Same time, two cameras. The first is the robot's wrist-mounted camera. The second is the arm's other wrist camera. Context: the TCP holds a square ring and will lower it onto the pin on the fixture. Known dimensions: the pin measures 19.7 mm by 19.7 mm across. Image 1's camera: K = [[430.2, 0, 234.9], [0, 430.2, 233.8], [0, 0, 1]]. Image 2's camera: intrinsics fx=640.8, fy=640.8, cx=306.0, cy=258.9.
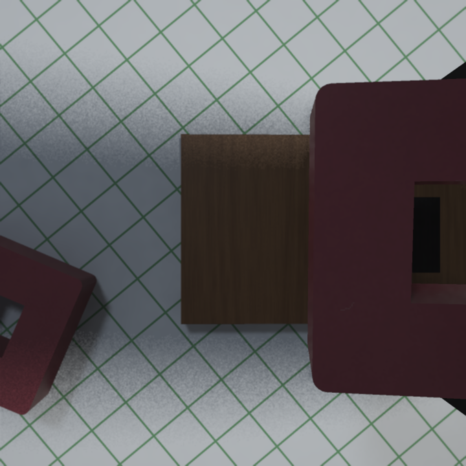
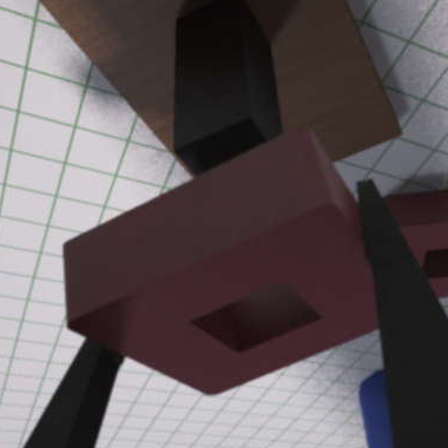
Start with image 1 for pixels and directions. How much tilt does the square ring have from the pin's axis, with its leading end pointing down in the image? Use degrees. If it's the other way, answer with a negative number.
-5

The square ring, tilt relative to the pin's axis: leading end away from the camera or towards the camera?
away

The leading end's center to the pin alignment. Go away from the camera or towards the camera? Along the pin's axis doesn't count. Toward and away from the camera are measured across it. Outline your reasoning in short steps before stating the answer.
Image 1: leading end at x=439, y=234, pin at x=402, y=234
Image 2: leading end at x=242, y=248, pin at x=232, y=162
Let g be the gap along the axis, d the offset away from image 1's camera, and s the offset downward in image 1
s ≈ -0.1 mm
In image 1 it looks 7.1 mm out along the axis: 0.38 g + 0.93 d = 7.1
In image 2 it looks 18.3 mm out along the axis: 0.69 g - 0.65 d - 0.32 s = 18.3
Solving: g = 24.3 mm, d = -2.3 mm
Answer: away

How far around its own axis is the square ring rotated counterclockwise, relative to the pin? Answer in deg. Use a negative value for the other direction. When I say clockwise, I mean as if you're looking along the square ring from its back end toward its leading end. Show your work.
Across its leading end, its midline runs from x=435, y=360 to x=444, y=102
Matched to the pin, that would run from x=435, y=360 to x=444, y=102
So it's rolled about 0°
Answer: 0
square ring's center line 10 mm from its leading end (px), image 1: x=459, y=239
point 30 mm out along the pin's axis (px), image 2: x=239, y=263
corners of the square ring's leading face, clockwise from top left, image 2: x=56, y=244, x=306, y=121, x=389, y=252, x=200, y=334
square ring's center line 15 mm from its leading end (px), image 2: x=256, y=309
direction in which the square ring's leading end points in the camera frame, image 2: [-0.24, -0.82, 0.52]
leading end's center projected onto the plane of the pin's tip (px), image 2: x=237, y=168
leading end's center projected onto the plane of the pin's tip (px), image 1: x=393, y=234

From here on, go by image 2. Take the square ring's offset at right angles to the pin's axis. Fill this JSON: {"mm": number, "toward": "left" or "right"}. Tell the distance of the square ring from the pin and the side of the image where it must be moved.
{"mm": 0.9, "toward": "left"}

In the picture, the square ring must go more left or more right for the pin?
More left
